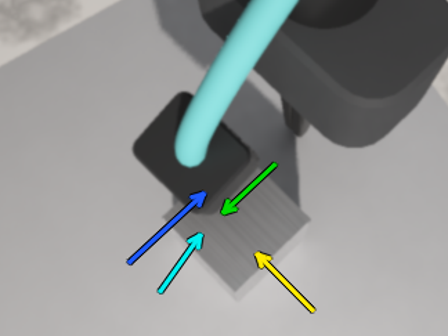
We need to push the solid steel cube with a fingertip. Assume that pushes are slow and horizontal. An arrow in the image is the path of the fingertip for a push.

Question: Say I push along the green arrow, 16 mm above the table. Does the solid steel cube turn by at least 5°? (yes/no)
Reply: yes
